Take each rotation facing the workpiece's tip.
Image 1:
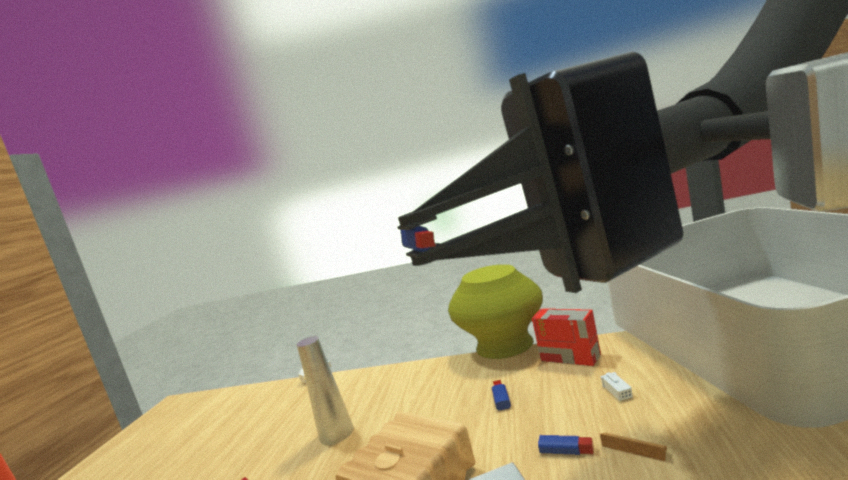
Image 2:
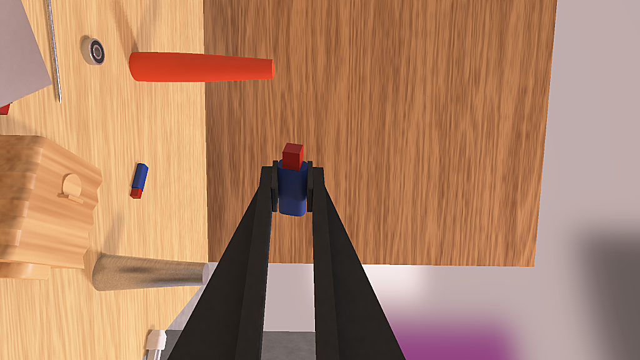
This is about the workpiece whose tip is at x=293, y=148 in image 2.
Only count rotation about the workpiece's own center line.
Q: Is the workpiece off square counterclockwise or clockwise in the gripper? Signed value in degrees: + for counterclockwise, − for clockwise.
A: -12
